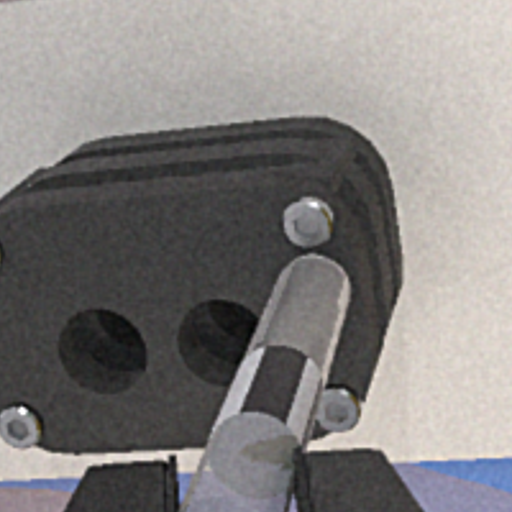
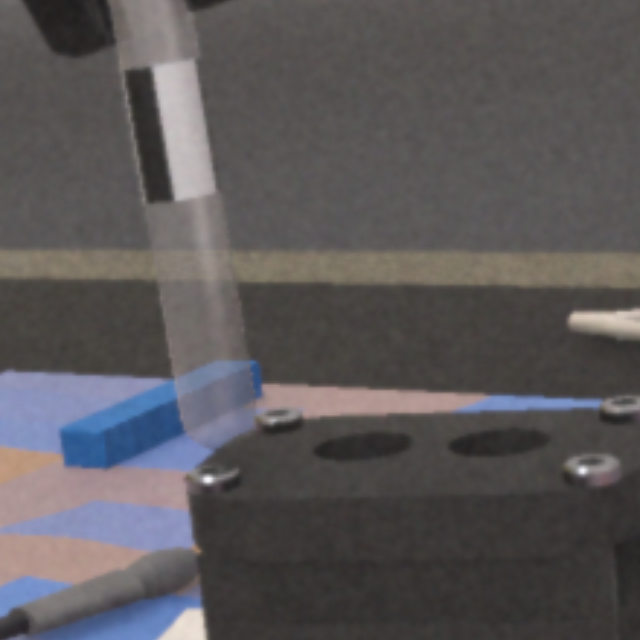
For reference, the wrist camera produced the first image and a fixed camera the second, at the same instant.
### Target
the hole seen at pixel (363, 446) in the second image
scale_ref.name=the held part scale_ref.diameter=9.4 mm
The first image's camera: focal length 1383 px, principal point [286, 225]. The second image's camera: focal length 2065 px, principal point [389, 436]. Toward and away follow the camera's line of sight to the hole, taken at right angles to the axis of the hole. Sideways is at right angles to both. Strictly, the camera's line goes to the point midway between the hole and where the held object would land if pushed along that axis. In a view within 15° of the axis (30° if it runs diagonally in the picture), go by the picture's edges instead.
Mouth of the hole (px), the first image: [223, 343]
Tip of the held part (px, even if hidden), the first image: [317, 278]
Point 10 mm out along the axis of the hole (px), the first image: [204, 374]
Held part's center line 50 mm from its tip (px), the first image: [250, 468]
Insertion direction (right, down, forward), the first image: [0.20, -0.32, 0.93]
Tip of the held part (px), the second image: [224, 447]
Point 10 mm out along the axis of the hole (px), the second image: [355, 369]
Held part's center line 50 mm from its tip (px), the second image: [156, 42]
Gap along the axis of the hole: 2.9 mm
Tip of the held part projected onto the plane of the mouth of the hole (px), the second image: [227, 470]
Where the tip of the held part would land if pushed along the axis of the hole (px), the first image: [321, 270]

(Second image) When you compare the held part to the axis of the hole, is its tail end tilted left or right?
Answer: Left

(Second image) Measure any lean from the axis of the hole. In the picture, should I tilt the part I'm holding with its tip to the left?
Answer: Yes

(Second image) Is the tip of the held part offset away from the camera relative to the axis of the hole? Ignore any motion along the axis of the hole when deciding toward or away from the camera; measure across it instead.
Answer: No

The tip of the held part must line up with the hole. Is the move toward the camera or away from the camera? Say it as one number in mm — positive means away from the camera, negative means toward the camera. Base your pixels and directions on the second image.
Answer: 3.9

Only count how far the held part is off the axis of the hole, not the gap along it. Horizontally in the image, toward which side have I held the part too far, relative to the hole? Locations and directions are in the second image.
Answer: The left.

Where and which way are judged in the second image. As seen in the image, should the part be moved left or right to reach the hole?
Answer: Right

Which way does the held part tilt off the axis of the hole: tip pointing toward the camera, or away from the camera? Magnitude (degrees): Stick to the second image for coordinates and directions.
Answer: Toward, 1 degree

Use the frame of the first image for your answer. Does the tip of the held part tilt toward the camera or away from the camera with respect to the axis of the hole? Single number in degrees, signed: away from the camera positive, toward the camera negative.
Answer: 1
